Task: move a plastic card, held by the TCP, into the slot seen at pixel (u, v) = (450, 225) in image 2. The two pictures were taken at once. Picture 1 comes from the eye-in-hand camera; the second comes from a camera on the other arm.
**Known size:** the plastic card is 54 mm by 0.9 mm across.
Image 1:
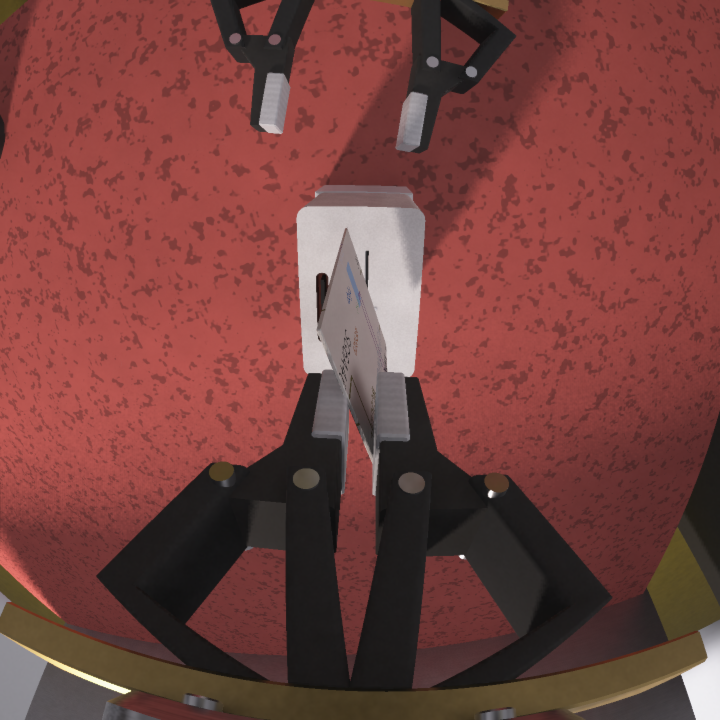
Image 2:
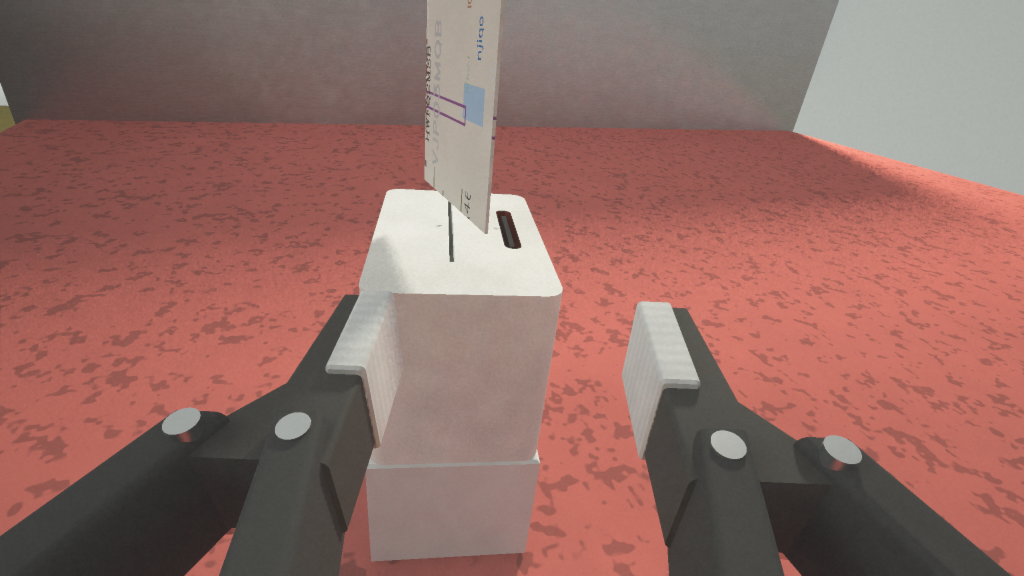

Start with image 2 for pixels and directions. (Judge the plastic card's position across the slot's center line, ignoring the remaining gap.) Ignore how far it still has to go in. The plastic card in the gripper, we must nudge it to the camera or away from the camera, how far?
Away from the camera, 14.1 mm.
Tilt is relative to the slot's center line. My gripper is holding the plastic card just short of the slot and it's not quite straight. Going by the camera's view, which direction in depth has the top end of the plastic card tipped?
Away from the camera
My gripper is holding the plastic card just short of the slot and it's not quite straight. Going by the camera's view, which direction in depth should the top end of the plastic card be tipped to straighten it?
Toward the camera
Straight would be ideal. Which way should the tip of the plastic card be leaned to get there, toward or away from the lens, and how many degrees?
Away from the lens, 3°
